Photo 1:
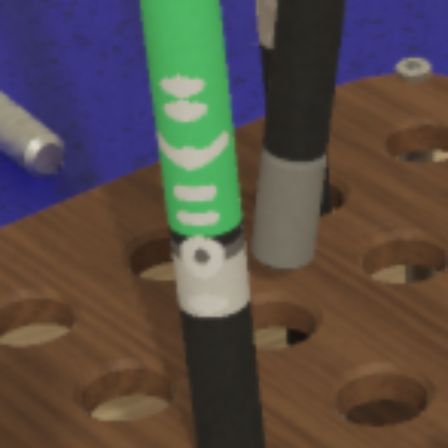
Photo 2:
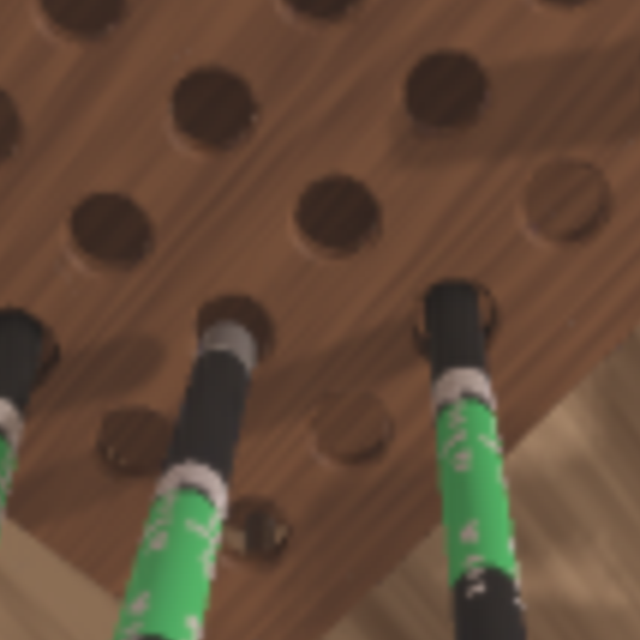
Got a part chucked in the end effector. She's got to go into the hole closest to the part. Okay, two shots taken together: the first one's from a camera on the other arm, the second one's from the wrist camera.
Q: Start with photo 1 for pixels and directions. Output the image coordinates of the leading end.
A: (281, 258)

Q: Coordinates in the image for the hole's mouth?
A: (270, 320)

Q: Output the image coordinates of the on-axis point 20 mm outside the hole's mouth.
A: (256, 171)

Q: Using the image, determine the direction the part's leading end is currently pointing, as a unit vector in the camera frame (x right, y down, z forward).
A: [-0.14, 0.76, 0.63]

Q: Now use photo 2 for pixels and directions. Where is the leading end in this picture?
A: (227, 349)

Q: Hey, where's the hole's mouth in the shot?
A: (231, 336)

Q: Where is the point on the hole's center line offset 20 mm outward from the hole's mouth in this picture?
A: (227, 403)

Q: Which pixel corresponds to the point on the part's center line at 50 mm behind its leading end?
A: (199, 463)

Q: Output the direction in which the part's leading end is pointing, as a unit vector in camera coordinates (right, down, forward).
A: [0.03, -0.45, 0.89]

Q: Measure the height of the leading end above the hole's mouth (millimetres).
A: 8 mm

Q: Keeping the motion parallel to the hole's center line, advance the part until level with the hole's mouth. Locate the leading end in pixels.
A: (229, 322)

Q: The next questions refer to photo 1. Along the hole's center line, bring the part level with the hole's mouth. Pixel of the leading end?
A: (287, 319)

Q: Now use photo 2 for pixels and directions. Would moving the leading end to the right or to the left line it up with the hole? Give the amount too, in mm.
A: 0 mm

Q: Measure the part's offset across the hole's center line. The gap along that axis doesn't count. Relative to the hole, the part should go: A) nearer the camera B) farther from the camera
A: B

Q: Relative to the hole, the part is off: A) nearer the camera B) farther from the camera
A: A

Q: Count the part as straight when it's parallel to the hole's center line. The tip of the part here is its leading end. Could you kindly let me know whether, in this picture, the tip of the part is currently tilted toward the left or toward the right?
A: The tip is tilted toward the right.

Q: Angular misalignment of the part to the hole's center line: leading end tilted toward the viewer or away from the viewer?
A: Away

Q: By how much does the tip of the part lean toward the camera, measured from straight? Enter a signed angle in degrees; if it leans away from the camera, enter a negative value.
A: -10°
